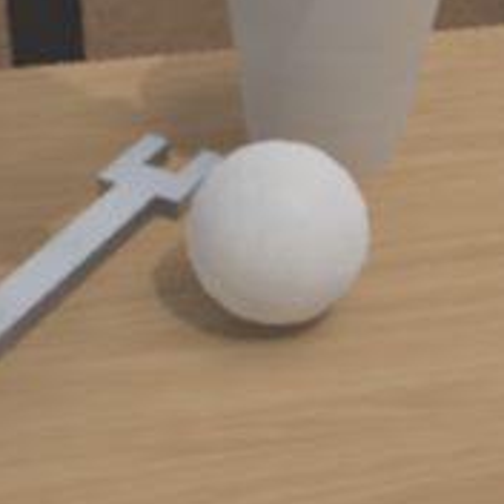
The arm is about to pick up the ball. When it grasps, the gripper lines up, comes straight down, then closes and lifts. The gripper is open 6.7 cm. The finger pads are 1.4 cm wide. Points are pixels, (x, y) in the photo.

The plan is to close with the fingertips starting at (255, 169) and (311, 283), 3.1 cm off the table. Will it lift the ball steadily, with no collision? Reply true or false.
true
